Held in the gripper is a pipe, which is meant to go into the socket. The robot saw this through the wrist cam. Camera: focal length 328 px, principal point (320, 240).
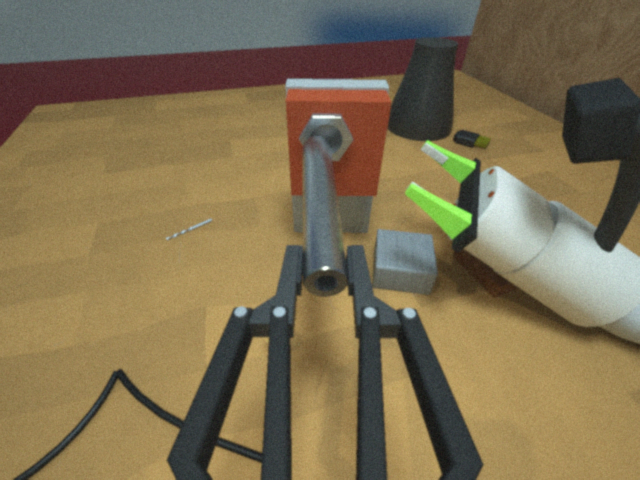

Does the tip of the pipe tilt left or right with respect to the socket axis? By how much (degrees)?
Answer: Left, 2 degrees
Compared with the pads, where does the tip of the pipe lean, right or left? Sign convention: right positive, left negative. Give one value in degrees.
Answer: -3
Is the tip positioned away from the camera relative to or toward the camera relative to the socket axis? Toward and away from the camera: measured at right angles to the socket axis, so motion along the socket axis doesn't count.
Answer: Away
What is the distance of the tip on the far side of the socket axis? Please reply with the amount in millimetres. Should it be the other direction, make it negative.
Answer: 2
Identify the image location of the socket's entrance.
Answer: (326, 140)
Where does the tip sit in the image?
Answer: (316, 149)
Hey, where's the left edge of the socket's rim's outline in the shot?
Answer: (309, 140)
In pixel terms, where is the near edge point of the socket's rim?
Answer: (326, 124)
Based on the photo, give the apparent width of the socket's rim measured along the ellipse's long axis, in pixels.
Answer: 33 px
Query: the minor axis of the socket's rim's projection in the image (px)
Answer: 30 px
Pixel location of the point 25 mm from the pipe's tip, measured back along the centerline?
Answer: (317, 166)
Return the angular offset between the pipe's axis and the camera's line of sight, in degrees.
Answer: 28 degrees
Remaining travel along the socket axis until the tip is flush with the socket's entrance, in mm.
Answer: 11 mm
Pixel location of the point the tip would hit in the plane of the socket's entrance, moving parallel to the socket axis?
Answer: (316, 142)
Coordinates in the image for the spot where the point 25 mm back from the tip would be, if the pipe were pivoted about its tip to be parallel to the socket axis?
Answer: (316, 166)
